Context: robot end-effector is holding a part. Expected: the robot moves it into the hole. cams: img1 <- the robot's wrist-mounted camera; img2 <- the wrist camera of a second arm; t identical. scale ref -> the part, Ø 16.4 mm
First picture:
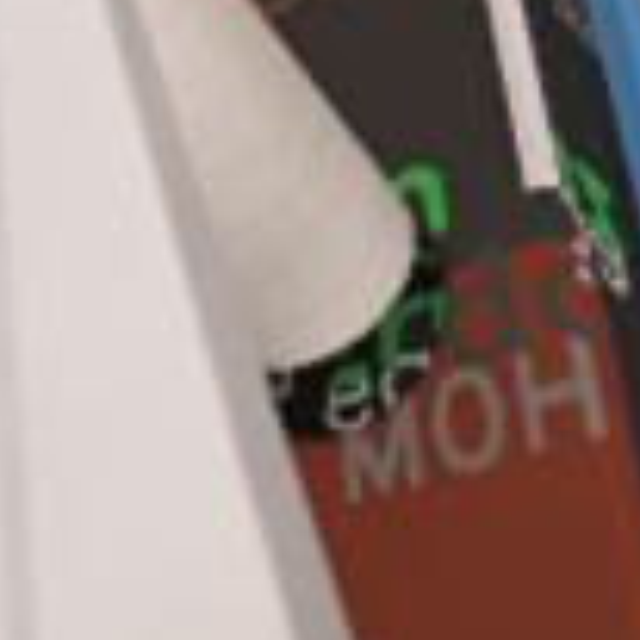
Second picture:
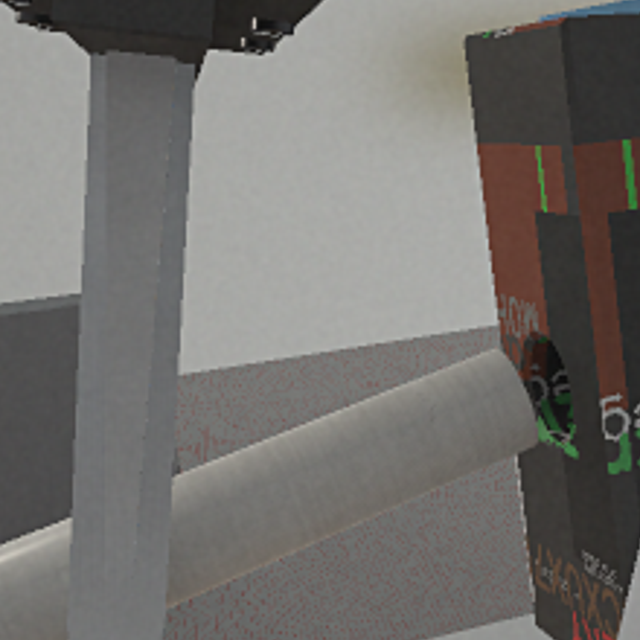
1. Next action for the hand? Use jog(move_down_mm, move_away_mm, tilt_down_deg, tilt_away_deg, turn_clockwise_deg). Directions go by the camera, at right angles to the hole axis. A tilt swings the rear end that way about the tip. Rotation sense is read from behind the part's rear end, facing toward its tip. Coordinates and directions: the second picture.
jog(0.2, -1.6, -10, -5, 0)
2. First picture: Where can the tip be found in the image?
(307, 269)
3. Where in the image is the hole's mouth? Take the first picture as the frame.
(325, 311)
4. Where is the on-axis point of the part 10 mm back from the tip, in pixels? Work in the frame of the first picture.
(230, 172)
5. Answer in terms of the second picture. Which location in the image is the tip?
(513, 397)
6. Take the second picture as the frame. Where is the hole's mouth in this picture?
(546, 391)
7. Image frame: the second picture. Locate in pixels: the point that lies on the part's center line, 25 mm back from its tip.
(357, 463)
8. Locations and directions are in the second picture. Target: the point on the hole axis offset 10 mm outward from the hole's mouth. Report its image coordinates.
(485, 404)
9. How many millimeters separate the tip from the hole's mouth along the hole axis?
5 mm
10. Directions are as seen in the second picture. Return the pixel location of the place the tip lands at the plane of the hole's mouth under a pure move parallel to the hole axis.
(542, 390)
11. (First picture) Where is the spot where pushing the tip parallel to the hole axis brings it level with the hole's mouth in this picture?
(345, 302)
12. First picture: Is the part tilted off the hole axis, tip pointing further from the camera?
no
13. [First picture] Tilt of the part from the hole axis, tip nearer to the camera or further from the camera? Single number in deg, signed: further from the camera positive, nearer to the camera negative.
-7
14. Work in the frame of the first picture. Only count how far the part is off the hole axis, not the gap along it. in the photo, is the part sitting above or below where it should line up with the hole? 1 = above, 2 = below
1
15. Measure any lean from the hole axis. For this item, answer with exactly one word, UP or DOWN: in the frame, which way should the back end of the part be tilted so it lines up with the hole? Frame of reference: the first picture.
DOWN
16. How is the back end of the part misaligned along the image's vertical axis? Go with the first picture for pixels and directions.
Tilted up
